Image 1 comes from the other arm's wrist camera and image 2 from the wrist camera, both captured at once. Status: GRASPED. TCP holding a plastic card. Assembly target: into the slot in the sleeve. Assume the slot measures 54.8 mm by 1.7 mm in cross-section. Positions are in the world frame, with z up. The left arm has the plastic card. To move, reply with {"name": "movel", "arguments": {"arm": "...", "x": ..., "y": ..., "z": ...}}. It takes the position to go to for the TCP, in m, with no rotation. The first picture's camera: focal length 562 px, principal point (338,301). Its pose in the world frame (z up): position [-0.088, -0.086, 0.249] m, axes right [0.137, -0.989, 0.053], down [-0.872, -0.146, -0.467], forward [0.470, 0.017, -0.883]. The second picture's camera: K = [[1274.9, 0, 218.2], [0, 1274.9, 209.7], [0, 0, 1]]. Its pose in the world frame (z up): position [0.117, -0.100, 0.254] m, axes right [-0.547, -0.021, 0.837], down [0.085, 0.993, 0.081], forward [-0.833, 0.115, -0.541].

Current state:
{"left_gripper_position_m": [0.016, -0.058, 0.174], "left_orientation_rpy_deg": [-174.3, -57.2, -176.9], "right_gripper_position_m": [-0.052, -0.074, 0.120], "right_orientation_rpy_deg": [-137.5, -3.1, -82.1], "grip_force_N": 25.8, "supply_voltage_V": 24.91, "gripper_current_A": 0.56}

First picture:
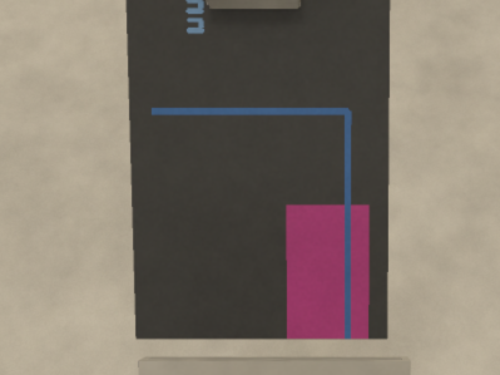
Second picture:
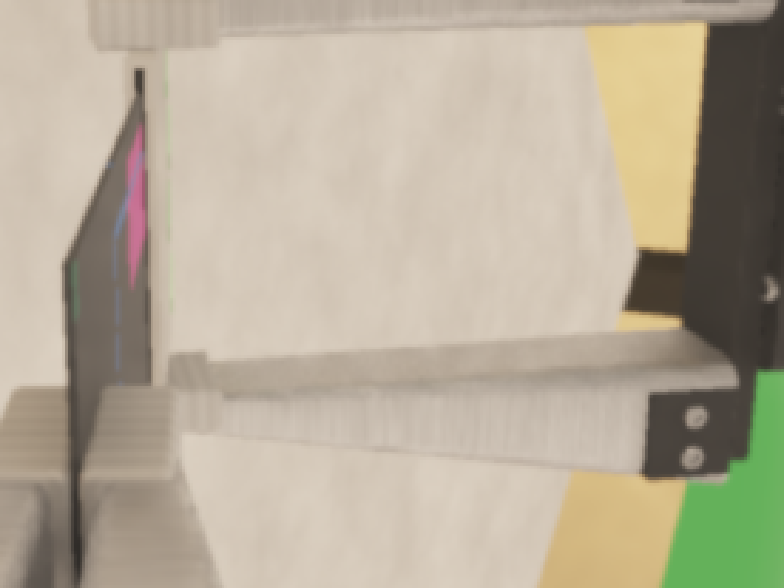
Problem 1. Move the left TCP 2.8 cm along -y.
{"name": "movel", "arguments": {"arm": "left", "x": 0.016, "y": -0.086, "z": 0.174}}

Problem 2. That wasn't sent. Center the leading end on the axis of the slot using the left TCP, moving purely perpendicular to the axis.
{"name": "movel", "arguments": {"arm": "left", "x": 0.016, "y": -0.061, "z": 0.174}}
